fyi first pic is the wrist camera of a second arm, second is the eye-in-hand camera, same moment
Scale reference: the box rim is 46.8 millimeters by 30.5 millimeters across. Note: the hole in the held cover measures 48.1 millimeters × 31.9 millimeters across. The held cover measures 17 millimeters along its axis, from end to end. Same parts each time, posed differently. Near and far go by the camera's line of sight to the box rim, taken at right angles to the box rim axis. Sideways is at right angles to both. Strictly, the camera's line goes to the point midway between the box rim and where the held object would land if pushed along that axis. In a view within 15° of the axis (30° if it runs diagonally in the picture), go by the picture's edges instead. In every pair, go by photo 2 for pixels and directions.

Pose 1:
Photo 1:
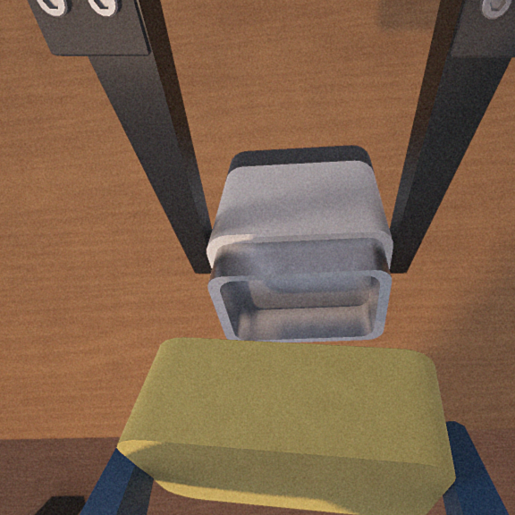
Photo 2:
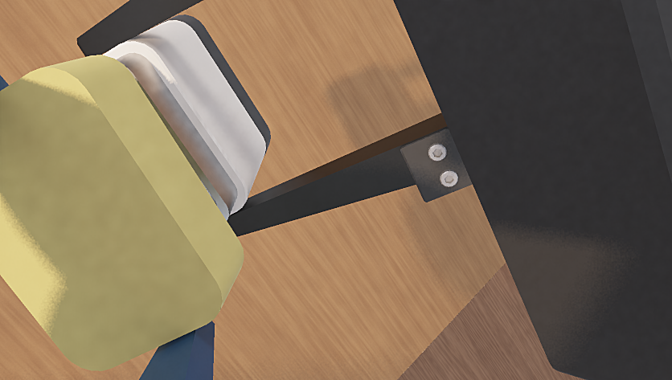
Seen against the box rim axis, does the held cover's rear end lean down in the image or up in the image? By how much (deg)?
Up, 4.8°

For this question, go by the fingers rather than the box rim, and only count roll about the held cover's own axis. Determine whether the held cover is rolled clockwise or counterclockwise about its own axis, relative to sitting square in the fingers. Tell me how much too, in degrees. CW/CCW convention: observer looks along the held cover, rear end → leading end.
Clockwise, 2.9°

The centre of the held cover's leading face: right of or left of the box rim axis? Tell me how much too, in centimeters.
Right, 0.7 cm

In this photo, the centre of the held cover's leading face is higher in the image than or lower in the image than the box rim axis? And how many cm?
Higher, 0.5 cm

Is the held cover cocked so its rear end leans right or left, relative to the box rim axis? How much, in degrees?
Left, 2.7°

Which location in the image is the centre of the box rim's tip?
(131, 170)

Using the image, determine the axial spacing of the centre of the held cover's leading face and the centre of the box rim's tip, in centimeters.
2.6 cm

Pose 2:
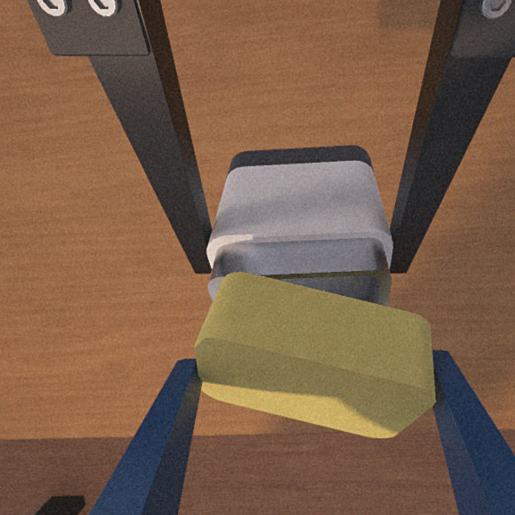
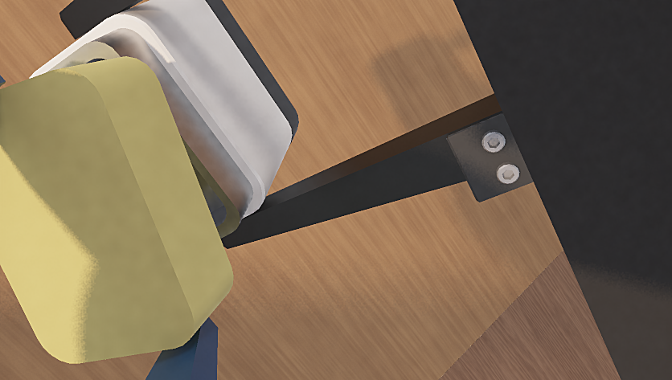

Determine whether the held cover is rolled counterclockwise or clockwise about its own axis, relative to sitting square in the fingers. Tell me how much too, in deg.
Clockwise, 12.6°

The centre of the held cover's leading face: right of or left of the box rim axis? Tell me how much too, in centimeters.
Right, 0.4 cm

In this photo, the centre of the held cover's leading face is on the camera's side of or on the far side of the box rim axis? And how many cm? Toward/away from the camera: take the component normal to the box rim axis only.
Far side, 0.1 cm

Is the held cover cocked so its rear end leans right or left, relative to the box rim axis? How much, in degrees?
Left, 10.8°

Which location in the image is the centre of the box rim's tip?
(124, 168)

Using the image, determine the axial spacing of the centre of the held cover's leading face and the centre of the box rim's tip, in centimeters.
0.6 cm

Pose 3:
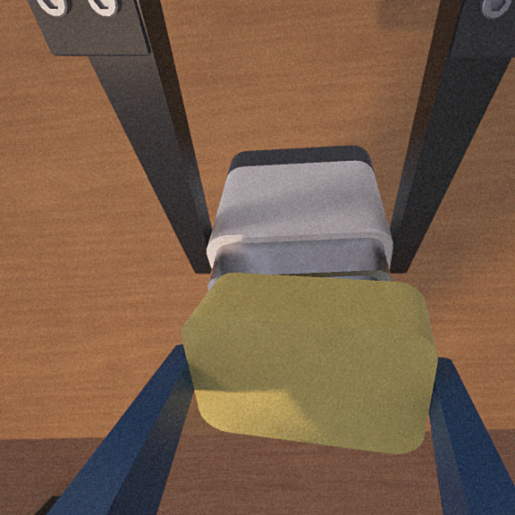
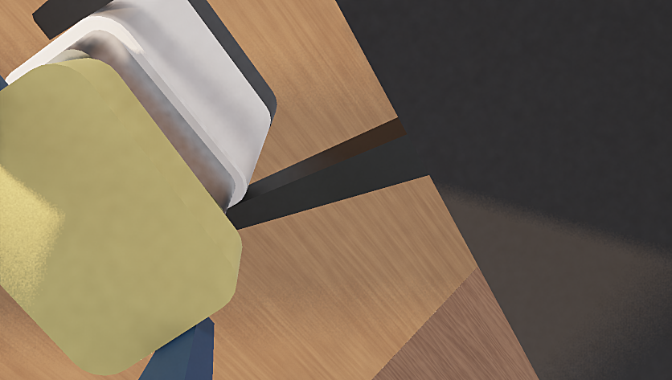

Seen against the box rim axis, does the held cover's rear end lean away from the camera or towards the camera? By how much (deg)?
Towards, 18.7°

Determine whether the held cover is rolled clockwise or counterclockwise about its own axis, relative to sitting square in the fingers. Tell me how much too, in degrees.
Counterclockwise, 0.1°

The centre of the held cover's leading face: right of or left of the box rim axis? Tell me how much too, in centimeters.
Right, 0.4 cm

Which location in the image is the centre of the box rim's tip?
(107, 170)

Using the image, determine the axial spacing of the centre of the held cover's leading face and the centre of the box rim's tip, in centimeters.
0.9 cm

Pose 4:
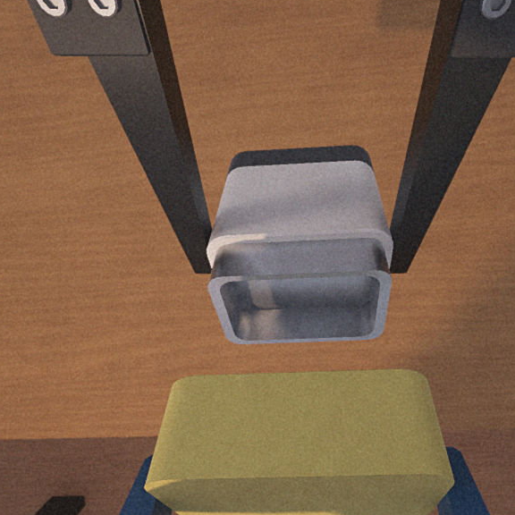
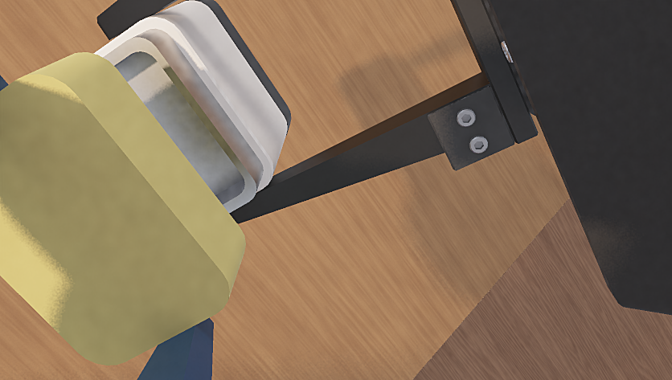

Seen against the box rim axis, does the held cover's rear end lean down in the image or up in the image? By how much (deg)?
0.0°

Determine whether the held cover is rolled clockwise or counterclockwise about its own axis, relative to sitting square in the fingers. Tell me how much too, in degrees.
0.0°

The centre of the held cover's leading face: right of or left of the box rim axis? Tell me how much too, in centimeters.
0.0 cm

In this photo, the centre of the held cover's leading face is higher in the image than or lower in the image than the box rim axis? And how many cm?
0.0 cm

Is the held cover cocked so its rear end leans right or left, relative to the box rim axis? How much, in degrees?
0.0°

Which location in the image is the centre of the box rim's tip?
(156, 147)

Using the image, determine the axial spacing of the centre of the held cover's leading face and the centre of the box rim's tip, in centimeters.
2.7 cm

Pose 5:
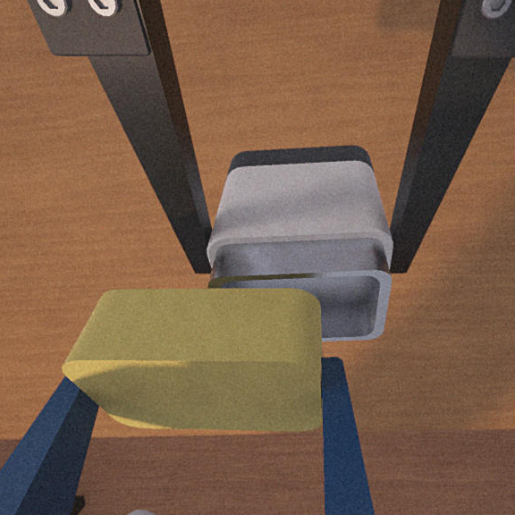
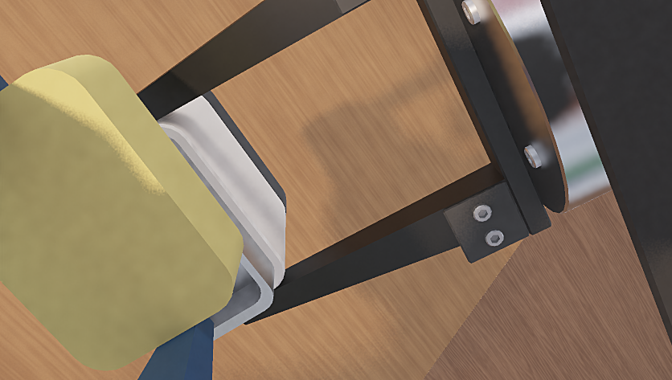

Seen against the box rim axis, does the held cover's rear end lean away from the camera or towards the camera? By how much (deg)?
Towards, 0.3°

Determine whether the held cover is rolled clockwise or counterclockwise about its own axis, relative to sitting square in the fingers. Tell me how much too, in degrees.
Clockwise, 0.2°

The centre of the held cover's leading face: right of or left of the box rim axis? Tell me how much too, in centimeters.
Left, 1.6 cm

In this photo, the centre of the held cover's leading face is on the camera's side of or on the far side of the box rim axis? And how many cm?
Camera's side, 1.3 cm

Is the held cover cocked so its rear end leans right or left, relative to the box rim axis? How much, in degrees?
Left, 2.6°

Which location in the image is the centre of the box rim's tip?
(166, 261)

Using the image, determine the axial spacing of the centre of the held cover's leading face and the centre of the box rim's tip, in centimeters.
0.9 cm
